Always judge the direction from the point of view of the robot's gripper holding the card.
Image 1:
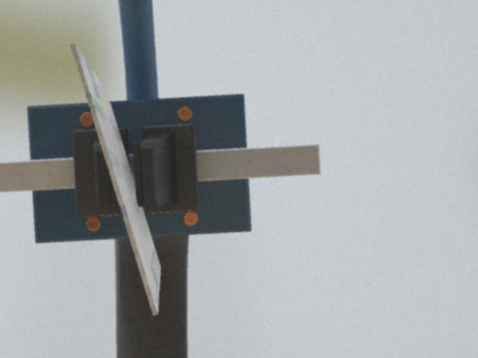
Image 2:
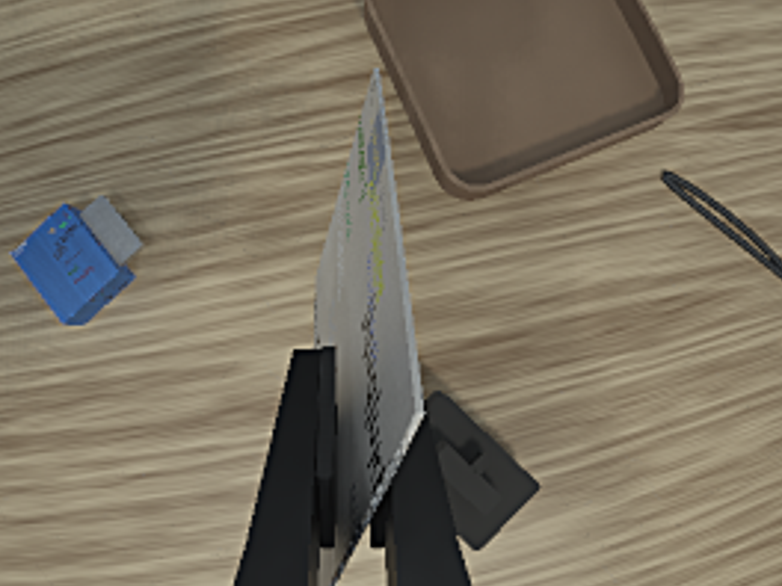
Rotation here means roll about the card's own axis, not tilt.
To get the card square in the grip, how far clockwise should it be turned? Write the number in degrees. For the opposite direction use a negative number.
-14
